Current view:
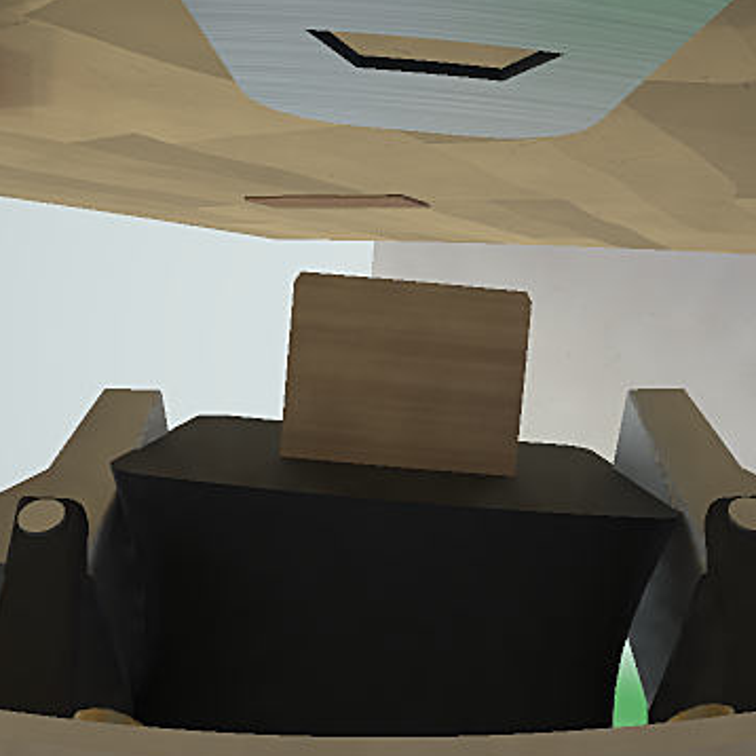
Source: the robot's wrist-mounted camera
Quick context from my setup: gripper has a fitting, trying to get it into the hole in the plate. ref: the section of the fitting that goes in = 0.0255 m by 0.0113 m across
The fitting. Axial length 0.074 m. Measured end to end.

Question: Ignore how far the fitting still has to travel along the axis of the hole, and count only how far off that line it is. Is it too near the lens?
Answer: No
